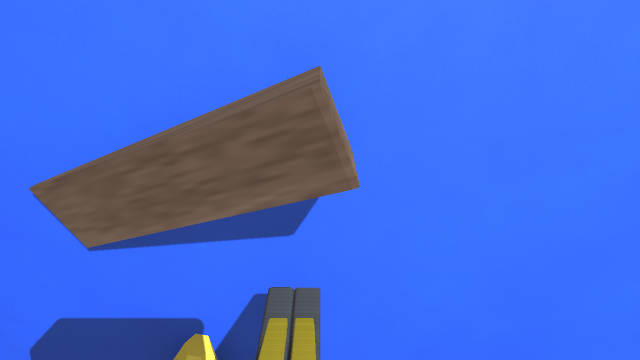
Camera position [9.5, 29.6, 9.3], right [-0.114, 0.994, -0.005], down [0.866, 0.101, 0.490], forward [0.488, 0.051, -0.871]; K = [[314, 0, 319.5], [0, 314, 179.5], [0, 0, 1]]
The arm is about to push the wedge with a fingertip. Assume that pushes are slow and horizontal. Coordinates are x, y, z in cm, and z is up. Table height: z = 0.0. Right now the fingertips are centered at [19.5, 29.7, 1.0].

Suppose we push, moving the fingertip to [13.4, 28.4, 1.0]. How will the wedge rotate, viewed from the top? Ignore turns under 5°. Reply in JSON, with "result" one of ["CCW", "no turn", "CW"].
{"result": "CCW"}

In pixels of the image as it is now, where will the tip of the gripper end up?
[264, 152]

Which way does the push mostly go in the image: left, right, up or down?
up

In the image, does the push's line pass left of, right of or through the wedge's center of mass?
Right of it

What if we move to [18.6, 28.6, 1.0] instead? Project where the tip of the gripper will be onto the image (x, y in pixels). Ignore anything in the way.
[267, 281]

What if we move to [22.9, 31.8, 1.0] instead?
[335, 355]
